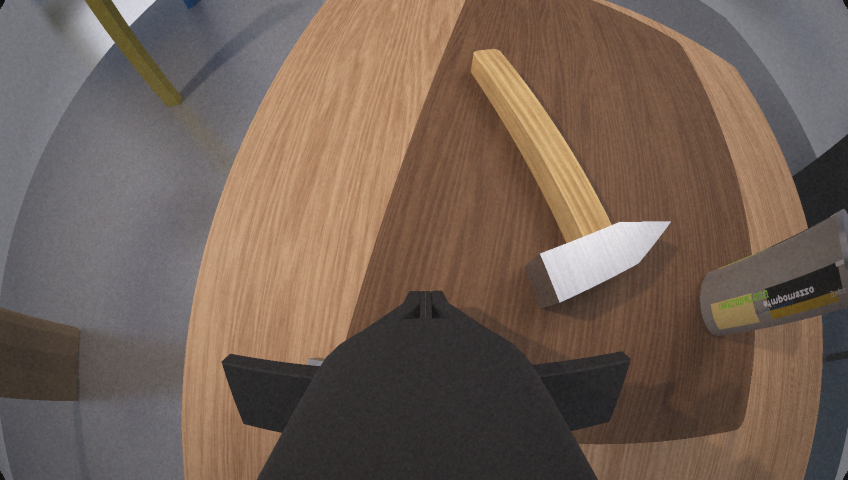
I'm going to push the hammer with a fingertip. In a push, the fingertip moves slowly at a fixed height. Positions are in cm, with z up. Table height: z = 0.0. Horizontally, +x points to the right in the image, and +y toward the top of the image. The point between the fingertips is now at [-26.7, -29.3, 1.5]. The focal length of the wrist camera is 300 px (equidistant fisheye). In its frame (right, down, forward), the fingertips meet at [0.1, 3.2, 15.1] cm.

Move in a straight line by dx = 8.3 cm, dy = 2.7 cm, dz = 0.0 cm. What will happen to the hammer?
It slides along with almost no turn.

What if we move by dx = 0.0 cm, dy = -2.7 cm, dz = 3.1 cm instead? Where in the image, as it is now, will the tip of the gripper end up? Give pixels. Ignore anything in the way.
[425, 358]
